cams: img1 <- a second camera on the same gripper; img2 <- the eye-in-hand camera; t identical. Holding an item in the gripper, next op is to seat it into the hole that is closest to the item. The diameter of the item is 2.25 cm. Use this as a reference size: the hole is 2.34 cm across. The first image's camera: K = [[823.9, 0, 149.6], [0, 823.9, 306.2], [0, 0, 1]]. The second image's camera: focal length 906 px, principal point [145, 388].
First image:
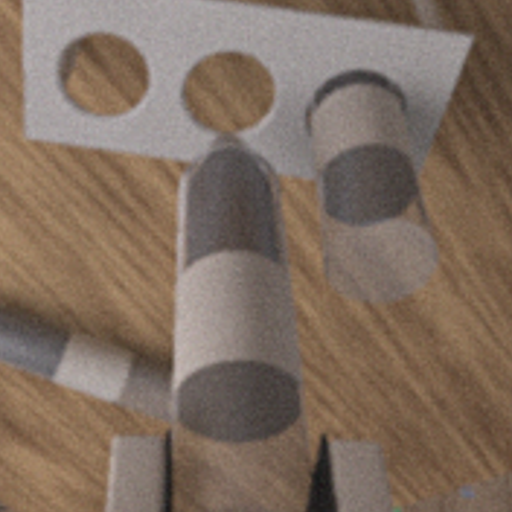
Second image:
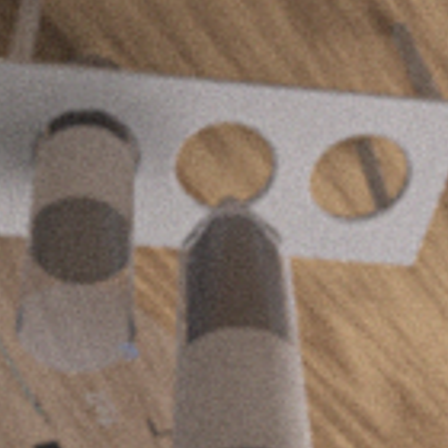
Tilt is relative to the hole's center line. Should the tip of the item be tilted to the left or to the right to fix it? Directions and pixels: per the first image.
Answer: The tip should be tilted to the right.
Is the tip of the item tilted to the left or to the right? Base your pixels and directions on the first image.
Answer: The tip is tilted to the left.
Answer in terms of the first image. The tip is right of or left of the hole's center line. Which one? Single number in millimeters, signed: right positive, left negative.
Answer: -0.1
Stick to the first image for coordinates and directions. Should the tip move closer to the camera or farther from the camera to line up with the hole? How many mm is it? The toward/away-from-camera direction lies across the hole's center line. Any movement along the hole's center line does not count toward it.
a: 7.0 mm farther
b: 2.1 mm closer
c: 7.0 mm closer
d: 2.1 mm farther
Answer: b
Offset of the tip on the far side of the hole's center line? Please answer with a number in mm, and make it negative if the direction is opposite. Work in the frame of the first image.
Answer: +2.1
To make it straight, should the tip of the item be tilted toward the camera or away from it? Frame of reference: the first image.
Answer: The tip should be tilted 2° away from the camera.
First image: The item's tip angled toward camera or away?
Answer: toward
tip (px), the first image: [227, 140]
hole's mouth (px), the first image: [229, 96]
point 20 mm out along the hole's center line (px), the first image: [227, 137]
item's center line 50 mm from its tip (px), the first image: [233, 280]
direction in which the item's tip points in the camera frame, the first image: [0.04, -0.70, 0.71]
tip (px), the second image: [230, 206]
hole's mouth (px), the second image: [224, 169]
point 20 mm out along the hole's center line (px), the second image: [230, 219]
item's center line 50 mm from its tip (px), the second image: [237, 359]
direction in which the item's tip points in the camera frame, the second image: [0.04, -0.70, 0.71]
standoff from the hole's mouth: 18.1 mm
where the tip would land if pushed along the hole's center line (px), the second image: [224, 161]
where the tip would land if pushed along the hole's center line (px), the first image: [229, 103]
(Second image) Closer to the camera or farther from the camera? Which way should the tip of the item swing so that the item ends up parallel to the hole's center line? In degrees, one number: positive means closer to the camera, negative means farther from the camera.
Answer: +2
